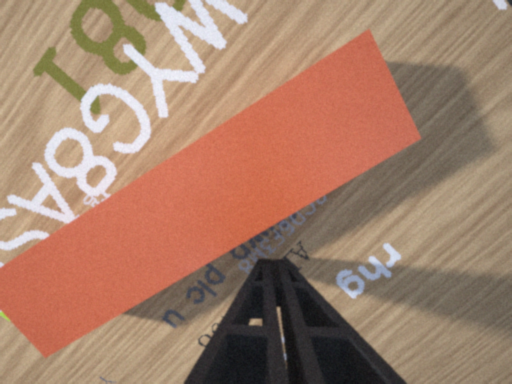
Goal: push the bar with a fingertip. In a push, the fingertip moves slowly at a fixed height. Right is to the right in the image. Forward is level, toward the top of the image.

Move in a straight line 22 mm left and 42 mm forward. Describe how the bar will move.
It slides, and turns counterclockwise by about 20° (seen from above).

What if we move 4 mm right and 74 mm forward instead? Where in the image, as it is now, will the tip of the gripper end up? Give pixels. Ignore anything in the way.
(286, 86)
